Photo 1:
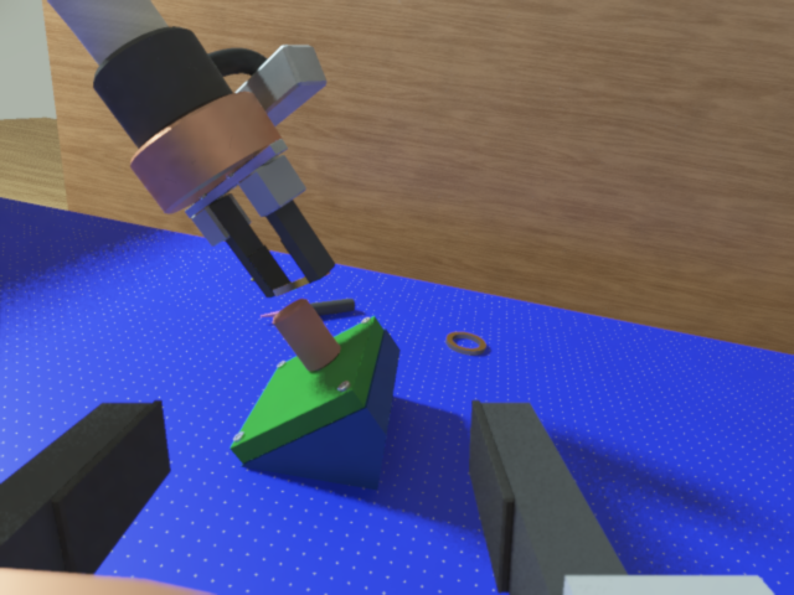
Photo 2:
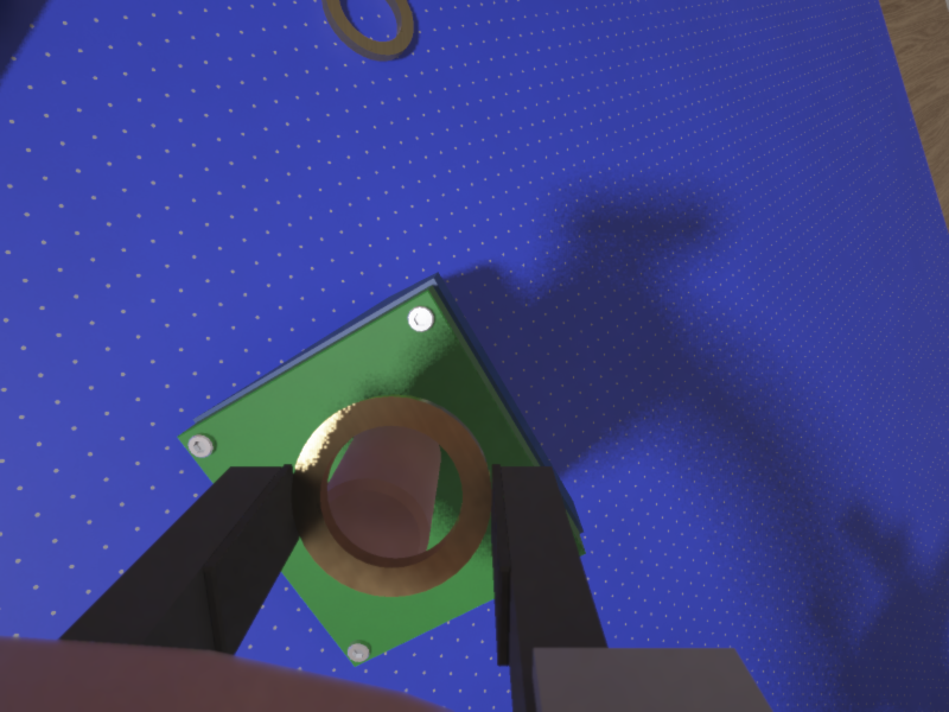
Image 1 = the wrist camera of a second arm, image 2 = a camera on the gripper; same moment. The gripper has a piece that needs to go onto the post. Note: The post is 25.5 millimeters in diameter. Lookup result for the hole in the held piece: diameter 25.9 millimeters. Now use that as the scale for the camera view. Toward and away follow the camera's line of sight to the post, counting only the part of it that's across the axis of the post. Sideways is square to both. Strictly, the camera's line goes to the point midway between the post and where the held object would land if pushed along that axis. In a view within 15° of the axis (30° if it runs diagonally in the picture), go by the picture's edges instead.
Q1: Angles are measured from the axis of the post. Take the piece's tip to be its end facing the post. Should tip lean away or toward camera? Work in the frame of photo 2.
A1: toward
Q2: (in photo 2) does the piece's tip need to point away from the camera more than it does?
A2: no
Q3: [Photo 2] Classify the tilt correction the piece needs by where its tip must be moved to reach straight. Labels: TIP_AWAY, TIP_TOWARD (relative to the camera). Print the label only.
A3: TIP_TOWARD
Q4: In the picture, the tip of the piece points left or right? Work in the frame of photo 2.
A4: right
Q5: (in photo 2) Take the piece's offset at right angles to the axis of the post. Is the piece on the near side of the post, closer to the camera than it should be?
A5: Yes
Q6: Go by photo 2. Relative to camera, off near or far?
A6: Near
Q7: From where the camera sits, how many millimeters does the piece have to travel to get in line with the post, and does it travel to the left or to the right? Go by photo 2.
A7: 2.3 mm, to the left
